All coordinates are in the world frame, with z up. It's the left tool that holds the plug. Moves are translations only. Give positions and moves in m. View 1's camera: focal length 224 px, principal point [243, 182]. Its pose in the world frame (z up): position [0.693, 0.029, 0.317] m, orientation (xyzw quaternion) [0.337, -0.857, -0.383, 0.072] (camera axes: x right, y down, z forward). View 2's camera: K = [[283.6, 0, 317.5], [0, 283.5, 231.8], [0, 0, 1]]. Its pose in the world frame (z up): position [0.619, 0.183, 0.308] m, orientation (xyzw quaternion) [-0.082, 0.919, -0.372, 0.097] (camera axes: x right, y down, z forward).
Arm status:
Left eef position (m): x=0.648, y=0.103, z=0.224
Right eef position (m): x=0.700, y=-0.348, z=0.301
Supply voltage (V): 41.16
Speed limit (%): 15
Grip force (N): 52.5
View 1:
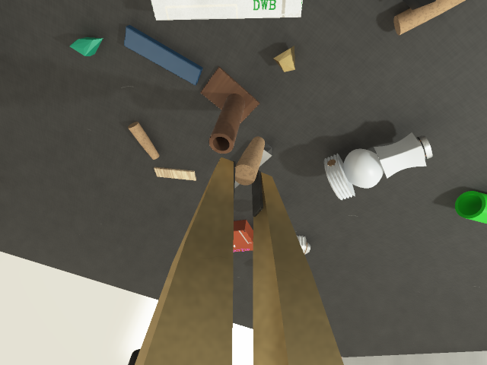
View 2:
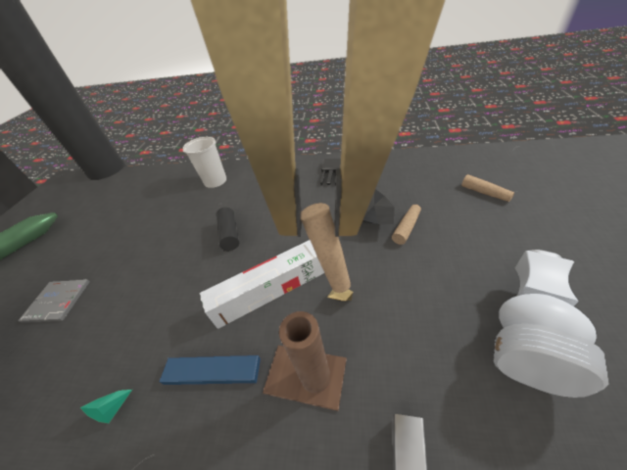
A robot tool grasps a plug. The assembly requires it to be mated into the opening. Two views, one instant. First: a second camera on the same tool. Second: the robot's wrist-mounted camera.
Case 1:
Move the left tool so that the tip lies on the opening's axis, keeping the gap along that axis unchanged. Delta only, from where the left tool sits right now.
x=0.017, y=0.024, z=0.000

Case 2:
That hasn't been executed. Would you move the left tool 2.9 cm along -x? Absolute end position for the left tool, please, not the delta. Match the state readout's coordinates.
x=0.619, y=0.103, z=0.224
